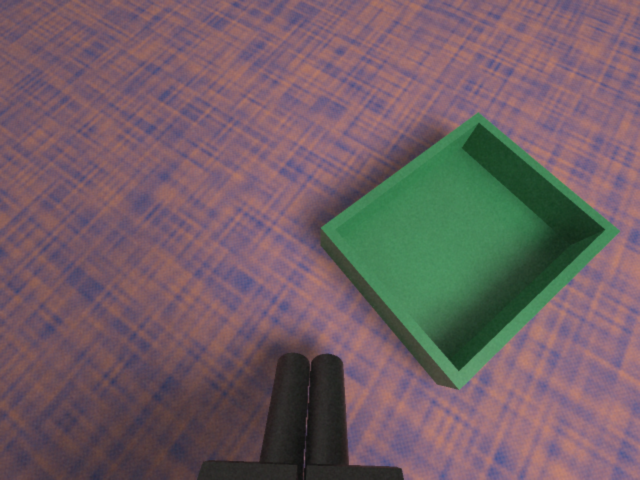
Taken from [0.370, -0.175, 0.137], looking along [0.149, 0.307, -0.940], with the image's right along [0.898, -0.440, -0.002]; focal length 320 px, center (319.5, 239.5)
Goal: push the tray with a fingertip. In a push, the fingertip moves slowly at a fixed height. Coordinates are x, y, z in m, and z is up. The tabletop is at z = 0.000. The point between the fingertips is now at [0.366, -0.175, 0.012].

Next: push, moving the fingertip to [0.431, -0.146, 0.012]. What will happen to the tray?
It slides, and turns clockwise by about 10° (seen from above).

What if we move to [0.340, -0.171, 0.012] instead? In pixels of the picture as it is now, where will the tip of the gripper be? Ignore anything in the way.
[241, 386]

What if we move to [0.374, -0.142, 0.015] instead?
[292, 271]

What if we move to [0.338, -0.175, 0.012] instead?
[239, 399]

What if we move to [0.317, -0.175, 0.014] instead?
[179, 430]
